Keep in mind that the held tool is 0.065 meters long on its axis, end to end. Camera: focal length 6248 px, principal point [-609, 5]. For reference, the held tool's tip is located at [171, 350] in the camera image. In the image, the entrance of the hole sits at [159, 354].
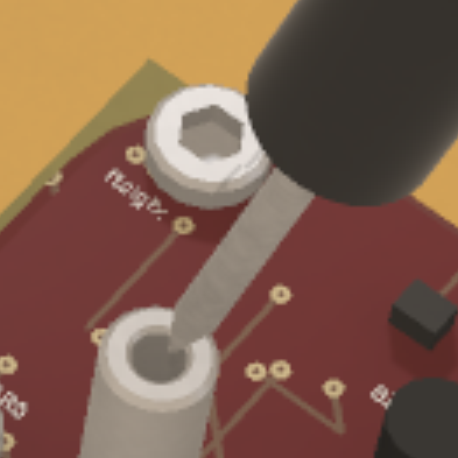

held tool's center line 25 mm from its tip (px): [367, 83]
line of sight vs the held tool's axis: 36°
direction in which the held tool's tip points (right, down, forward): [-0.25, 0.52, 0.82]
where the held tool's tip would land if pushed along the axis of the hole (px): [168, 366]
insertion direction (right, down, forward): [0.01, 0.54, 0.84]
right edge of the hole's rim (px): [187, 360]
